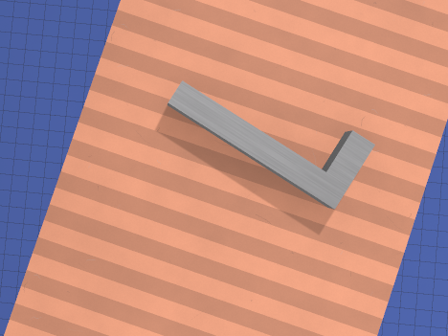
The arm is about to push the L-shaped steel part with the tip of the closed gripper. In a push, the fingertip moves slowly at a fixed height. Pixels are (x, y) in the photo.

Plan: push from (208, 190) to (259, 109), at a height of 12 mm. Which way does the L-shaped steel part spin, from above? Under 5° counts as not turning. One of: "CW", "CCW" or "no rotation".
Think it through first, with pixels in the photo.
In the photo, it goes mostly up.
The center of mass is at (274, 147).
The push's line passes left of the center of mass.
Pushing up, left of the center of mass, turns it clockwise.
Answer: CW
